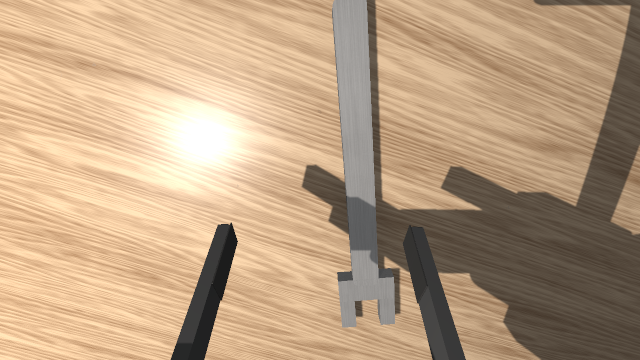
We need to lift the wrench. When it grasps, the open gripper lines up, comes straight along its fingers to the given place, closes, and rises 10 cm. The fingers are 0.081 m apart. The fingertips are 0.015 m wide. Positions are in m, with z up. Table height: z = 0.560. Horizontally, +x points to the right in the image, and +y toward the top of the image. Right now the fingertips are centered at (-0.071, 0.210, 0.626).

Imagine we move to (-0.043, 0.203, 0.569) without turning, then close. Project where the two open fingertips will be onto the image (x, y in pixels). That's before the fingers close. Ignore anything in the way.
(303, 200) and (423, 202)

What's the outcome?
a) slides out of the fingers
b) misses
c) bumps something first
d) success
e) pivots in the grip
d
